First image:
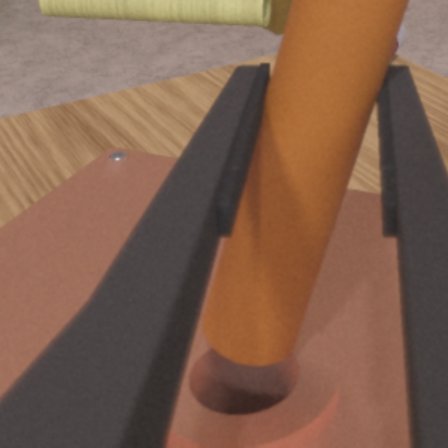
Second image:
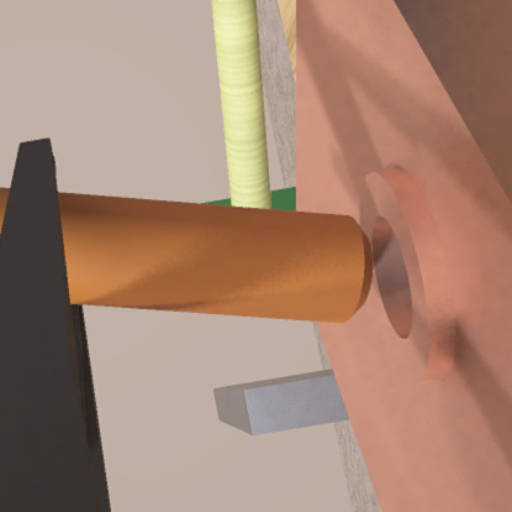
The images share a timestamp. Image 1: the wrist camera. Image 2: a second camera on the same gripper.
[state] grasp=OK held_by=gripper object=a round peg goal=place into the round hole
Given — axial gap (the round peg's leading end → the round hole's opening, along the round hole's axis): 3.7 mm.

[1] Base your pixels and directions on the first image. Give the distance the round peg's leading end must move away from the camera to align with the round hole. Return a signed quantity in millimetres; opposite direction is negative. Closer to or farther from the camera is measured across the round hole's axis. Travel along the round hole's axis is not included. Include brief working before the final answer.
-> The first image: leading end at (246, 339), round hole at (244, 374)
The second image: leading end at (357, 270), round hole at (391, 277)
Let g be the gap along the axis, d the offset away from the first image's camera, and s the offset to the right in the first image
s ≈ 0.5 mm
In the first image it looks 5.0 mm out along the axis: 0.76 g + 0.65 d = 5.0
In the second image it looks 4.3 mm out along the axis: 0.97 g + 0.22 d - 0.09 s = 4.3
Solving: g = 3.7 mm, d = 3.3 mm
=> -3.3
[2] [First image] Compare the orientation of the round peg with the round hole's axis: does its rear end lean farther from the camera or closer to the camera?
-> closer
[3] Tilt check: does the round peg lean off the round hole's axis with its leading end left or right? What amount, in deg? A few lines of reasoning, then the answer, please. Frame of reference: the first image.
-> Leading end at (246, 339)
50 mm back along its center line: (333, 57)
If it were straight, that would be at (232, 41)
The difference has a component of 99.4 px right
At about 7.16 px/mm, that's 99.4 / 7.16 = 13.9 mm
Its rear end leans asin(13.9 / 50) = 16° that way, so its leading end points left
=> left, 16°
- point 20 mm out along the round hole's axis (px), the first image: (239, 263)
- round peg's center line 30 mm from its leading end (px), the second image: (147, 254)
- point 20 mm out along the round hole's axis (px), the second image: (247, 301)
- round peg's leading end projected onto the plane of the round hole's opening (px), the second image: (383, 265)
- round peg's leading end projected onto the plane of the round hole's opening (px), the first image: (247, 359)
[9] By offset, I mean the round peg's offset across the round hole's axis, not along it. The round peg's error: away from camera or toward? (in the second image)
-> Away from the camera.
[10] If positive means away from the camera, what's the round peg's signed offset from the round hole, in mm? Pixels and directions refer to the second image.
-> +2.9 mm
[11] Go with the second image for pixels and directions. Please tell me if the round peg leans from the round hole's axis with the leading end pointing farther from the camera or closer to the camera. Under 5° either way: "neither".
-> farther
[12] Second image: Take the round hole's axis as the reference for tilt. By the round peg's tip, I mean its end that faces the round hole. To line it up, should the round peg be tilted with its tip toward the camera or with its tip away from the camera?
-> Tilt it 10° with its tip toward the camera.
